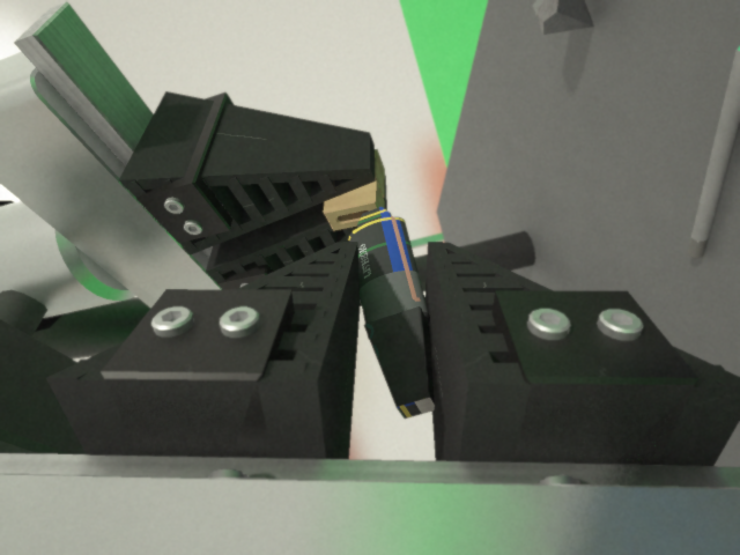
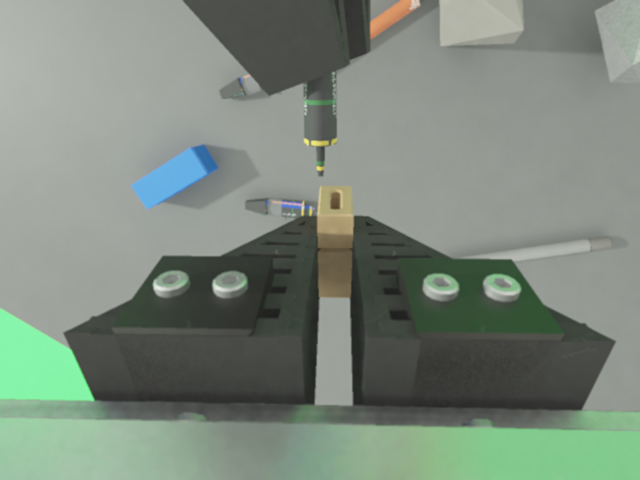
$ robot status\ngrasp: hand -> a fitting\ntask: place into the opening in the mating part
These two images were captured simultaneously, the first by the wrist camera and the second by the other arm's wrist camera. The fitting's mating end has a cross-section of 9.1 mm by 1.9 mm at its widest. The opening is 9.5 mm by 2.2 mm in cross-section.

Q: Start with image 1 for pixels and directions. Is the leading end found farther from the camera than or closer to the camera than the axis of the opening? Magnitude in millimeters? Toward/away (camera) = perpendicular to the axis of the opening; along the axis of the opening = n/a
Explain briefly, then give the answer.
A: Image 1: leading end at (372, 211), opening at (353, 217)
Image 2: leading end at (320, 173), opening at (335, 199)
Let g be the gap along the axis, d the offset away from image 1's camera, and s the offset to the right in image 1
s ≈ 4.9 mm
In image 1 it looks -1.8 mm out along the axis: 0.7 g + 0.71 d - 0.02 s = -1.8
In image 2 it looks 5.9 mm out along the axis: 0.9 g - 0.16 d + 0.41 s = 5.9
Solving: g = 3.3 mm, d = -5.7 mm
Answer: Closer, 5.7 mm
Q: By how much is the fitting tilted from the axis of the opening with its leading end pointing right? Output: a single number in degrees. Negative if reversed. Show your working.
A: Leading end at (372, 211)
50 mm back along its center line: (410, 382)
If it were straight, that would be at (364, 392)
The difference has a component of 44.4 px right
At about 5.23 px/mm, that's 44.4 / 5.23 = 8.5 mm
Its rear end leans asin(8.5 / 50) = 10° that way, so its leading end points left
Answer: -10
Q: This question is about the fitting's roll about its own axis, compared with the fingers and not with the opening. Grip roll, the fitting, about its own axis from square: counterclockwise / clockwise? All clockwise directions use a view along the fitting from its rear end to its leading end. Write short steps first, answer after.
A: Across its leading end, its midline runs from (361, 215) to (383, 207)
Square in the fingers, that would run from (361, 213) to (383, 210)
So it's rolled about 17° counterclockwise
Answer: Counterclockwise
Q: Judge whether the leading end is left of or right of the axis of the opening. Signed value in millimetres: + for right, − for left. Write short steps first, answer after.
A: Leading end at (372, 211), opening at (353, 217)
Gap along the axis ≈ 3.3 mm
Pushed straight in, it lands at (372, 203)
Its miss has a component of 18.2 px right
Scale that way ≈ 3.71 px/mm
Offset = 18.2 / 3.71 = 4.9 mm
Answer: 4.9
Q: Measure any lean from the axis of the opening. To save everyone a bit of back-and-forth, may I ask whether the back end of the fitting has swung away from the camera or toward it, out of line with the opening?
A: Toward
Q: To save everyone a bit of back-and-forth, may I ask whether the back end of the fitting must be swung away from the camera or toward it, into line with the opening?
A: Away
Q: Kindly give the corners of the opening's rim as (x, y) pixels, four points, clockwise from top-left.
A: (336, 217), (368, 210), (371, 216), (339, 223)
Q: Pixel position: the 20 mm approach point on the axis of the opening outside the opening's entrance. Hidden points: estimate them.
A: (349, 274)
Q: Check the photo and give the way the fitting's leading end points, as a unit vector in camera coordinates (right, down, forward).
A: [-0.15, -0.74, 0.65]
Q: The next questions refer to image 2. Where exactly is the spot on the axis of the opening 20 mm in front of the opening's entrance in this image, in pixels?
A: (336, 109)
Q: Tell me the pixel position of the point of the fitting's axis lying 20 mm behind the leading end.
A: (320, 83)
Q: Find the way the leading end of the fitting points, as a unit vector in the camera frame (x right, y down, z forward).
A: [0.01, 0.93, 0.37]
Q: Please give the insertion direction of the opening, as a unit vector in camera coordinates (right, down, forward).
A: [0.01, 0.84, 0.54]
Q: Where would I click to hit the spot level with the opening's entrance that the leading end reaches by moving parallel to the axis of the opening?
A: (321, 186)
